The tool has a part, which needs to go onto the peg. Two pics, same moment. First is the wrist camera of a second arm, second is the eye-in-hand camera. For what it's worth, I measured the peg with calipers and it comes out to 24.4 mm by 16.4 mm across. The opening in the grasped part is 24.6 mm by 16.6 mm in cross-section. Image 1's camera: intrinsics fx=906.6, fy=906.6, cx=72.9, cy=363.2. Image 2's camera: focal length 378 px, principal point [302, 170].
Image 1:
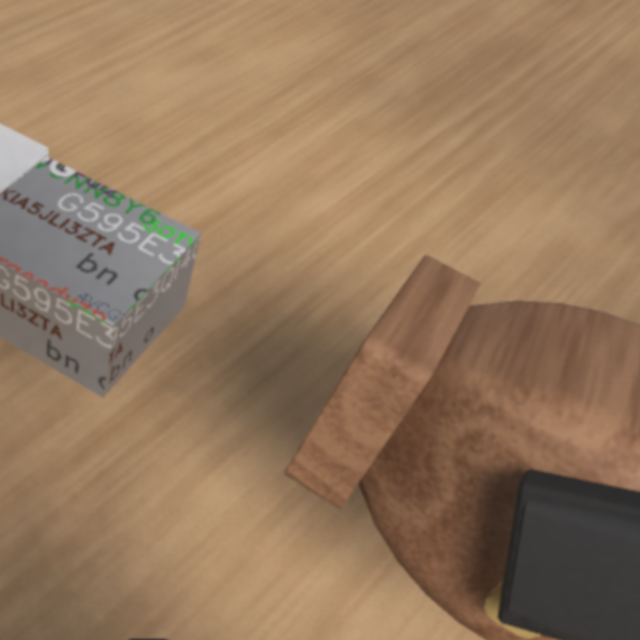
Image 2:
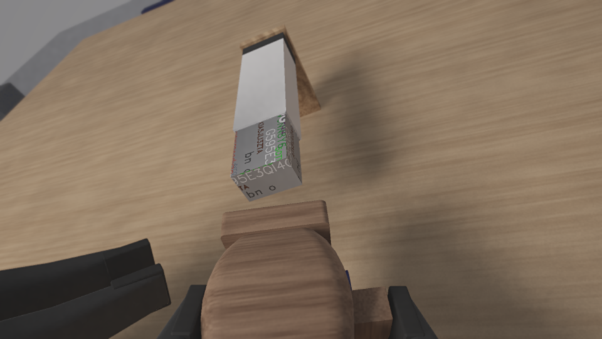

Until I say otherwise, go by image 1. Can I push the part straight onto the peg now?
No. Tilt the part's rear end 3° up in the image and 3° toward the camera, pivoting on its leading end. Turn it 16° counterclockwise, as seen from its rear end. Shift the part 8 mm down in the image and 2 mm toward the camera. Then push it straight on.
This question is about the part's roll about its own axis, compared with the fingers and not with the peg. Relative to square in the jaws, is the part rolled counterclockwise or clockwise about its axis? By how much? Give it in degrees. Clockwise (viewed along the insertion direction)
7° counterclockwise
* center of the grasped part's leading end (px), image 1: [356, 360]
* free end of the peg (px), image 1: [152, 315]
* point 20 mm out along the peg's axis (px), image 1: [268, 378]
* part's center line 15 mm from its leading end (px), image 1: [454, 416]
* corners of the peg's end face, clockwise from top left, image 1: [201, 233], [184, 306], [103, 397], [113, 325]
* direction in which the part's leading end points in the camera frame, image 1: [-0.81, -0.52, 0.28]
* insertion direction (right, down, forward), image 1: [-0.82, -0.48, 0.33]
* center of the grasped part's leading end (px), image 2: [279, 227]
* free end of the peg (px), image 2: [266, 180]
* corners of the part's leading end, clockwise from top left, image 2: [221, 212], [325, 198], [329, 241], [239, 253]
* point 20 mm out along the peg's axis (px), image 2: [266, 219]
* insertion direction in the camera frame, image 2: [-0.06, -0.69, 0.72]
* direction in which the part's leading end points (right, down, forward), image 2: [-0.08, -0.73, 0.68]
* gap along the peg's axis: 29 mm
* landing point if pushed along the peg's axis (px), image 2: [278, 168]
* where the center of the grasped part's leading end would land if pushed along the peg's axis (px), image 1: [180, 269]
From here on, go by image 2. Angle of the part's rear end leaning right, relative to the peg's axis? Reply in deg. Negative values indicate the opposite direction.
2
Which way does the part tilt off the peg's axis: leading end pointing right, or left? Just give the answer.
left
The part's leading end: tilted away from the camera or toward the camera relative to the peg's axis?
toward
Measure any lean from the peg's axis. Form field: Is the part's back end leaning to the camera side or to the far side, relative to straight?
The back end leans 3° to the far side.
